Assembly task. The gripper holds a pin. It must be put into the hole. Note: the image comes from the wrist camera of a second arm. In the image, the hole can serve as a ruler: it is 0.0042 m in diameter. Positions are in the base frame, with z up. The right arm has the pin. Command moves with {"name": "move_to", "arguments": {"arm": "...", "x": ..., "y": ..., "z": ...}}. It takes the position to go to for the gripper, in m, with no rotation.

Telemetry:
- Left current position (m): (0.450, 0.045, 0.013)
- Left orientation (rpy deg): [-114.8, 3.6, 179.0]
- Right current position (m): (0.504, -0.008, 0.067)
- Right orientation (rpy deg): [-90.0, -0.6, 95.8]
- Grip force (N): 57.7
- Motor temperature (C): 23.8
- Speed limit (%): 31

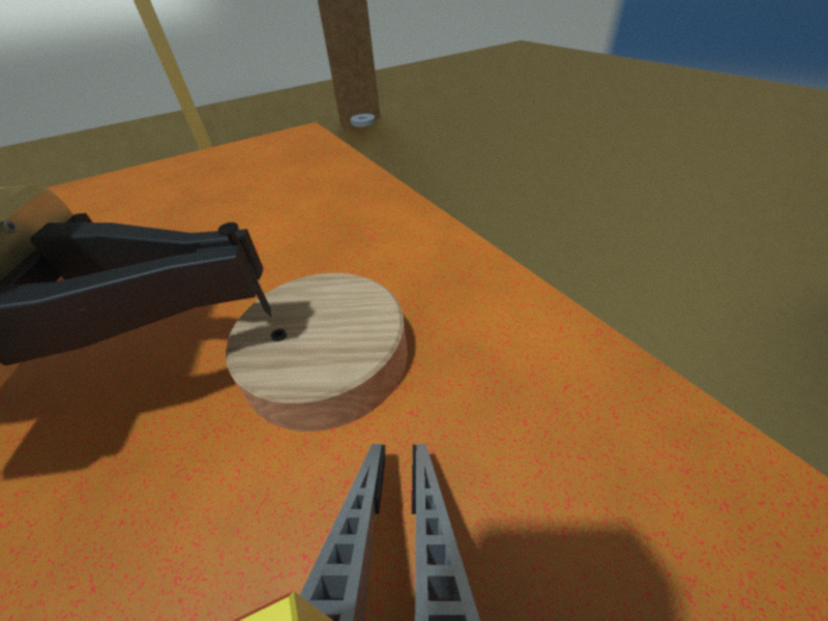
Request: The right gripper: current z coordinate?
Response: 0.067 m
